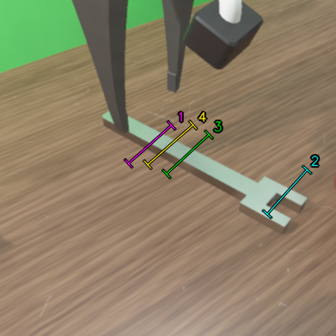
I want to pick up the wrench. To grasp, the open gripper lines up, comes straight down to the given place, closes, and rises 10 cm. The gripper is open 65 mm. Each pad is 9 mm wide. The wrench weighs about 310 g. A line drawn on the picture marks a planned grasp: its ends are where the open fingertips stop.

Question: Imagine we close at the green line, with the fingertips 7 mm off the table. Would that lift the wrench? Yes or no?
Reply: Yes
